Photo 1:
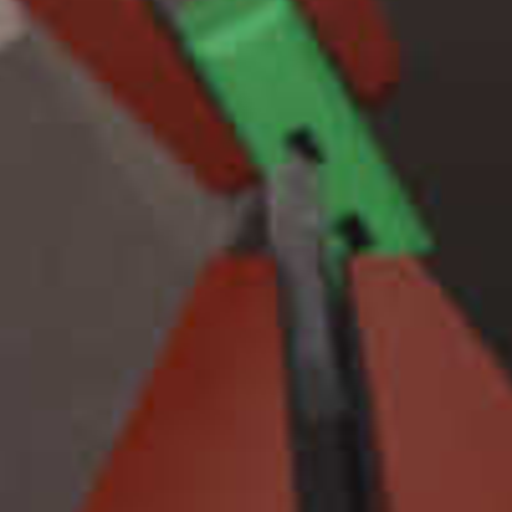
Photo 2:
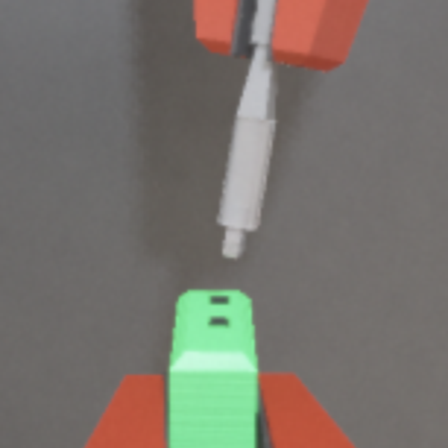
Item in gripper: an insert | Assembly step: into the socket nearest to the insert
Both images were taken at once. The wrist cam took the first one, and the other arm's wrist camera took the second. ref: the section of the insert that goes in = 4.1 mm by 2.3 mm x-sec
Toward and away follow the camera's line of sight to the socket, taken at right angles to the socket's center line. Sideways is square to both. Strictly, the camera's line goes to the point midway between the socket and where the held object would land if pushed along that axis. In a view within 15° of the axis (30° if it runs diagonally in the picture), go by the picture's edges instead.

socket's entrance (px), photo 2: [219, 321]
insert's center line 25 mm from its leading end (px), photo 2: [260, 91]
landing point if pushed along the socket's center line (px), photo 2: [230, 325]
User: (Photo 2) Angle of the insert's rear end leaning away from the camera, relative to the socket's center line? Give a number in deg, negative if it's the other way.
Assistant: 5
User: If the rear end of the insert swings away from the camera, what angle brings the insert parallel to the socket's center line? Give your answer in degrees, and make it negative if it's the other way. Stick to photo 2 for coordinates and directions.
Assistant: -5
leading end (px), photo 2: [232, 256]
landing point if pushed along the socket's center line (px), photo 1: [282, 142]
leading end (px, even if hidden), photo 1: [295, 169]
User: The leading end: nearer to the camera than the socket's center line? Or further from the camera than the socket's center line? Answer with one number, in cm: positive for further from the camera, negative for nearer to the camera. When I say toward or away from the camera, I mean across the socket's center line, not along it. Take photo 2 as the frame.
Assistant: -0.19
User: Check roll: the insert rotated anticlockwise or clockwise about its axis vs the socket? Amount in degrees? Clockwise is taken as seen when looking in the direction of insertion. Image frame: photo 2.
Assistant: Hard to tell from this view: somewhere between 29 deg clockwise and 6 deg anticlockwise. A closer look or another angle would help.
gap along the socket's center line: 1.10 cm
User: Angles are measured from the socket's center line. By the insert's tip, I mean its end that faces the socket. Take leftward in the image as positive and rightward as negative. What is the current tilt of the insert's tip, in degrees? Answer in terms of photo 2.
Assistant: 9°
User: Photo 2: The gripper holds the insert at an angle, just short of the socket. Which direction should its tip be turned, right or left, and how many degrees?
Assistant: Right, 9 degrees
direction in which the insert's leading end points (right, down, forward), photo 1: [0.03, -0.25, 0.97]
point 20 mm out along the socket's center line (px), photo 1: [330, 199]
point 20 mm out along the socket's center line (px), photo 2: [222, 194]
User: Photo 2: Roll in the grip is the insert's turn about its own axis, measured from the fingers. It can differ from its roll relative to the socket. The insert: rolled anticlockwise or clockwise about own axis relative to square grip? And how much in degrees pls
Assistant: Hard to tell from this view: probably between 5 deg clockwise and 30 deg anticlockwise. A closer look or another angle would help.
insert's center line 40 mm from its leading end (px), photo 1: [314, 356]
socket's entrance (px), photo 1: [304, 148]
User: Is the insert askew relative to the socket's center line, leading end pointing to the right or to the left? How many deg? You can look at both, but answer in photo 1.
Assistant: right, 8 deg
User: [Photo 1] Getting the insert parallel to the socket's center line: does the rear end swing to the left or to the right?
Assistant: right
